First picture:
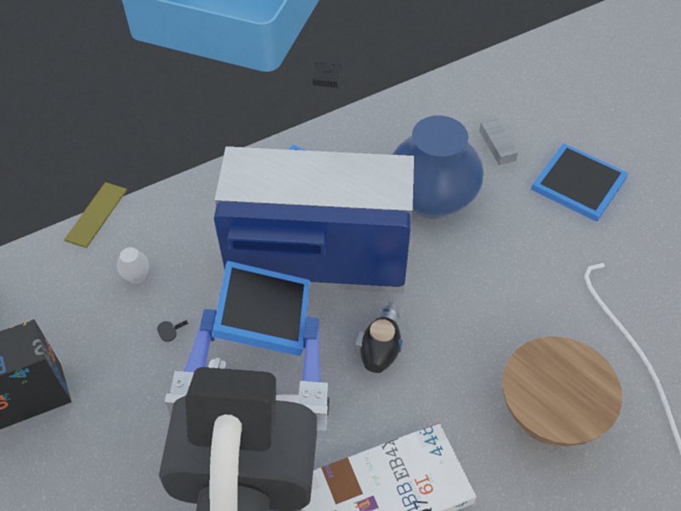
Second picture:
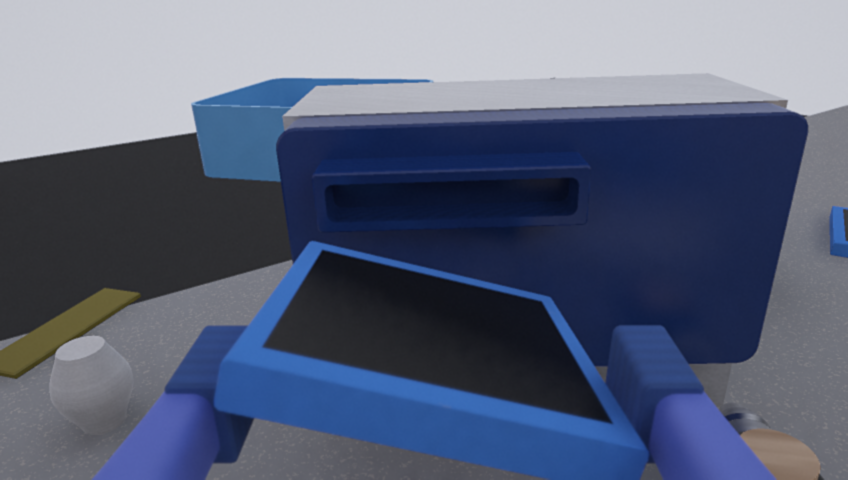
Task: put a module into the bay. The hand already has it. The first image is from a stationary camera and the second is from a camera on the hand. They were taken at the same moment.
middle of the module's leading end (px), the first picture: (267, 274)
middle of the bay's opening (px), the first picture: (276, 247)
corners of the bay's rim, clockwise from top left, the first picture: (231, 240), (320, 245), (321, 254), (233, 249)
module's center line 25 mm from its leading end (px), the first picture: (263, 301)
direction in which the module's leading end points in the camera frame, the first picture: [0.05, -0.71, 0.71]
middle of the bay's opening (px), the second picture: (451, 200)
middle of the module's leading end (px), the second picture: (429, 284)
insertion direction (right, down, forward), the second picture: [0.00, -0.41, 0.91]
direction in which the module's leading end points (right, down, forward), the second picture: [-0.02, -0.25, 0.97]
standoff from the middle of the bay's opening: 10.9 mm
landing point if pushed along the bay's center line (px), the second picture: (429, 264)
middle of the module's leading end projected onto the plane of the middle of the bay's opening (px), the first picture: (269, 261)

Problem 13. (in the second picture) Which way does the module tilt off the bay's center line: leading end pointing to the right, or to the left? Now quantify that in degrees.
1.6 deg left

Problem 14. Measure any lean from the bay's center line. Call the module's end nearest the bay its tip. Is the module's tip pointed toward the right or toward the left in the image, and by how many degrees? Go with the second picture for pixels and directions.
Toward the left, 1.6°

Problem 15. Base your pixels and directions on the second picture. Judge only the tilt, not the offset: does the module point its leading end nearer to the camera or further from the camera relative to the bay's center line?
further

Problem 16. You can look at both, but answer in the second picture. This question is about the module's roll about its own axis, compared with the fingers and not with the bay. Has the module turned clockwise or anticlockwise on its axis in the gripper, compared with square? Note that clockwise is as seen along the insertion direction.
clockwise

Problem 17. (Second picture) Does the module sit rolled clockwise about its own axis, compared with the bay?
yes

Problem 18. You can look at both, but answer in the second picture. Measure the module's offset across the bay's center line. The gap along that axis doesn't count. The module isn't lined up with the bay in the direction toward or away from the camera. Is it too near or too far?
Too far

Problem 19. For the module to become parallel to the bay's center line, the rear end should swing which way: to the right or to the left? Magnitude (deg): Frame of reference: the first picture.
0.1 deg left
